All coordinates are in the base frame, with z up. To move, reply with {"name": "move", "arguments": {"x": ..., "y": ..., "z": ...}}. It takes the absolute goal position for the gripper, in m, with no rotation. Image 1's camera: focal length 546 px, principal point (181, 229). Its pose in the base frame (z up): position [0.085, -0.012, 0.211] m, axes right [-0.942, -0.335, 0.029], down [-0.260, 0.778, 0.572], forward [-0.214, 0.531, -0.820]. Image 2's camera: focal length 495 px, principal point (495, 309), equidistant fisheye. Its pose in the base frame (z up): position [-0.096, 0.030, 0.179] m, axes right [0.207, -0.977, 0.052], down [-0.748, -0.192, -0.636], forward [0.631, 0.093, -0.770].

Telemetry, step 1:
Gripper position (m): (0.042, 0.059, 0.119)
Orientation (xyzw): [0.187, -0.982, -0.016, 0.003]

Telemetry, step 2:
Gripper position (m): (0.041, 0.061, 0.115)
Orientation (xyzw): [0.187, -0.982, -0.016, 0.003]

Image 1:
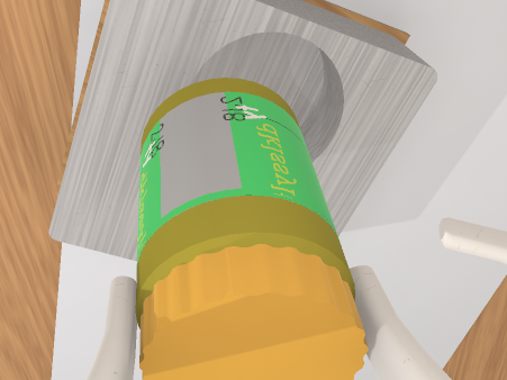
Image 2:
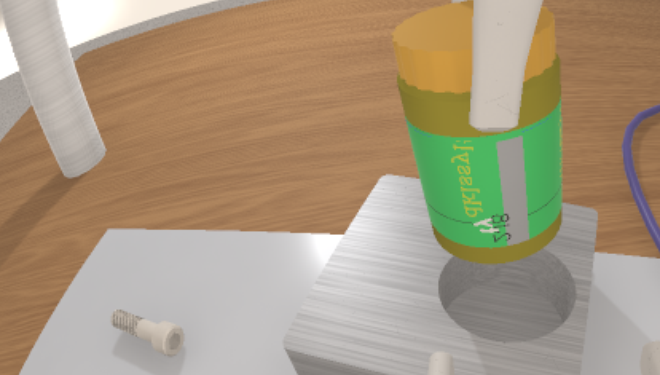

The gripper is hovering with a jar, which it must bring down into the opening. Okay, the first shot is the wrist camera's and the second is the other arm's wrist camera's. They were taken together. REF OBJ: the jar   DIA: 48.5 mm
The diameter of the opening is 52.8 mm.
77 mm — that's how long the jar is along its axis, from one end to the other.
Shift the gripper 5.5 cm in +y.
{"name": "move", "arguments": {"x": 0.041, "y": 0.116, "z": 0.115}}
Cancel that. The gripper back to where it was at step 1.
{"name": "move", "arguments": {"x": 0.042, "y": 0.059, "z": 0.119}}
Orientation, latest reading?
[0.187, -0.982, -0.016, 0.003]
